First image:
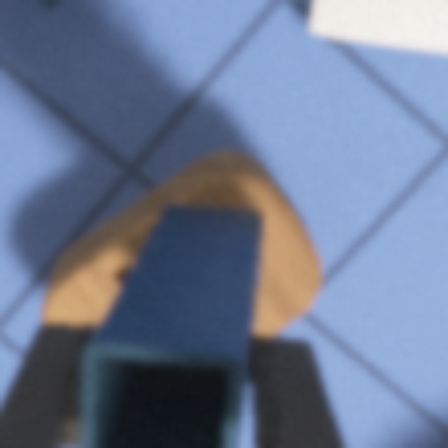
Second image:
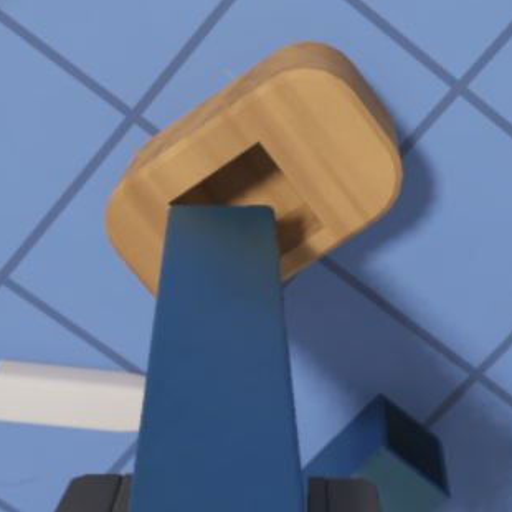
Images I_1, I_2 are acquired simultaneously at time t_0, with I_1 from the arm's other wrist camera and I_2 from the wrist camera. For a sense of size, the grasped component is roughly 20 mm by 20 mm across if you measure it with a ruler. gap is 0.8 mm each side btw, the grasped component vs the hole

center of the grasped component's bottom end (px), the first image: [211, 256]
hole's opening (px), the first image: [185, 287]
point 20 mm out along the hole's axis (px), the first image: [186, 321]
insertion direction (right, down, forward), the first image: [0.01, -0.31, 0.95]
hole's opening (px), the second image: [247, 215]
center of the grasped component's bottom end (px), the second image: [220, 252]
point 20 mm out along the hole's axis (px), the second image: [236, 263]
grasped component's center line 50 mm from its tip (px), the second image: [218, 424]
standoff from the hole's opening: 1.6 mm
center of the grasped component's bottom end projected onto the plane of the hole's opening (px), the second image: [221, 249]
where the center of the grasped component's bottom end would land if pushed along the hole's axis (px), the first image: [211, 253]
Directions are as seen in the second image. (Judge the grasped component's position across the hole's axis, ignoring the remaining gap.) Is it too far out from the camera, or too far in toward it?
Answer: Too far out from the camera, 8.1 mm.
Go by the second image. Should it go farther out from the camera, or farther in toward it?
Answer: Farther in toward the camera, 8.1 mm.
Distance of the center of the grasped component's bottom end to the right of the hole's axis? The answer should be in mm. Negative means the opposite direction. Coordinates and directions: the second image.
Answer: -3.2
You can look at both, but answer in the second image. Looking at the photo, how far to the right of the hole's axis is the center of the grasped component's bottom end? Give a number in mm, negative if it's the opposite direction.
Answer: -3.2
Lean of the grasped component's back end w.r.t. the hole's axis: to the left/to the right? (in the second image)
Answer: right
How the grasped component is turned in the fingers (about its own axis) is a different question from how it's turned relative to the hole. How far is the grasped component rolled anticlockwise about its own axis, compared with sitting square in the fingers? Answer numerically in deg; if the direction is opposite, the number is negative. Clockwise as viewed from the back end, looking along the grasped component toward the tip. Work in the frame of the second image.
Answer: 0
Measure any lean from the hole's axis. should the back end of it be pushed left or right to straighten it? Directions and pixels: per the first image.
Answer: right
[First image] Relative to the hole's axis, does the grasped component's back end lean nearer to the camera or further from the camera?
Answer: nearer
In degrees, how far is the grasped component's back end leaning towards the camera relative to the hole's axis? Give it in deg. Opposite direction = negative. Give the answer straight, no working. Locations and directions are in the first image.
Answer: +3
